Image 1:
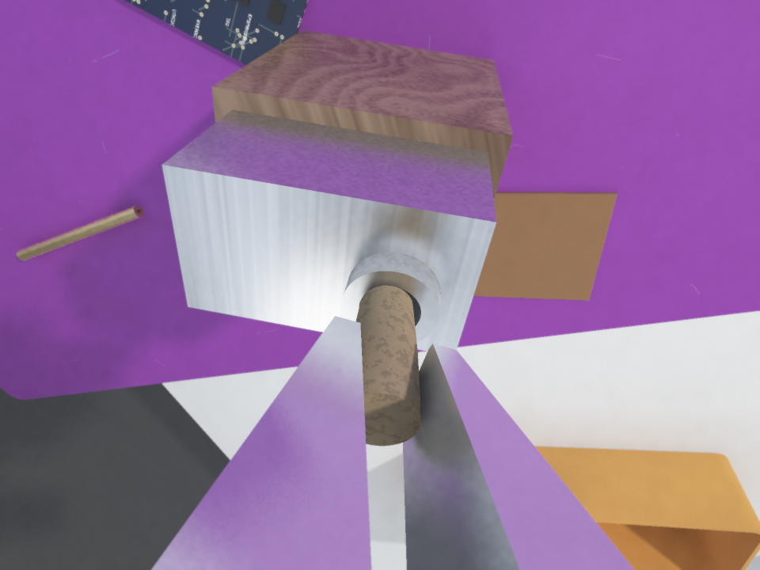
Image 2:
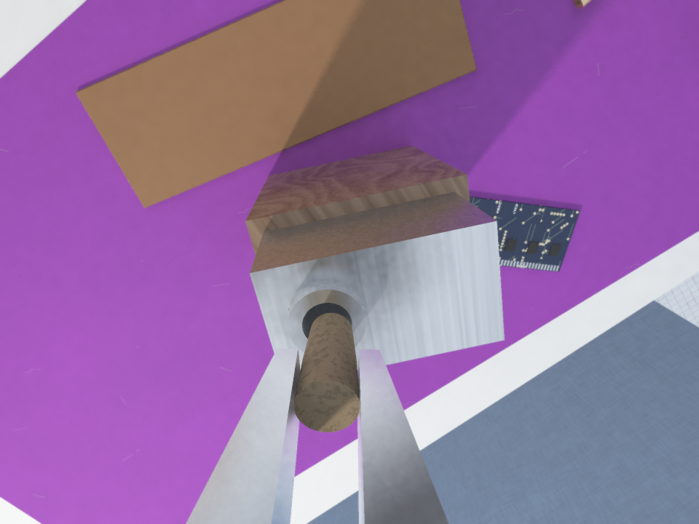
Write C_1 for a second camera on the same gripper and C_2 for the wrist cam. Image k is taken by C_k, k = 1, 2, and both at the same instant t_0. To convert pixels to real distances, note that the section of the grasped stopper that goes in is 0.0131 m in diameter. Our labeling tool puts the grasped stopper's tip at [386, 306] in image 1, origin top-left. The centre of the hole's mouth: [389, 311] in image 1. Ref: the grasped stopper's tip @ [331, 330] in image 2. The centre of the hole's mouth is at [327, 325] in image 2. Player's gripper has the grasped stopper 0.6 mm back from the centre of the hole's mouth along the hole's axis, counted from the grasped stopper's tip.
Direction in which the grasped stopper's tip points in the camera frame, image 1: [0.06, -0.60, 0.80]
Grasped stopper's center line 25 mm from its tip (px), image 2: [327, 393]
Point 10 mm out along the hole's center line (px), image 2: [328, 345]
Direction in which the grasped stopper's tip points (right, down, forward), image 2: [0.00, -0.39, 0.92]
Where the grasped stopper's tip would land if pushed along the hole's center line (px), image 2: [331, 329]
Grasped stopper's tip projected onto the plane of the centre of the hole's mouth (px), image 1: [386, 304]
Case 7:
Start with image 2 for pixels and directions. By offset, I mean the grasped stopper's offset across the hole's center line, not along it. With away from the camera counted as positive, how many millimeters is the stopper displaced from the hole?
1.5 mm
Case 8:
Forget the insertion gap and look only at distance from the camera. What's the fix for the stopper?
Move it toward the camera.
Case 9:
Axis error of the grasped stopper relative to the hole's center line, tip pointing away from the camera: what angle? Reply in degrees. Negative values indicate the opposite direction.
-1
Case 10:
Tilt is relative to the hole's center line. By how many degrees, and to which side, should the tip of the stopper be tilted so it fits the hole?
5° to the left
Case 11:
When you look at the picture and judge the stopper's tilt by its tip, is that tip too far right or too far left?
The tip is too far right.
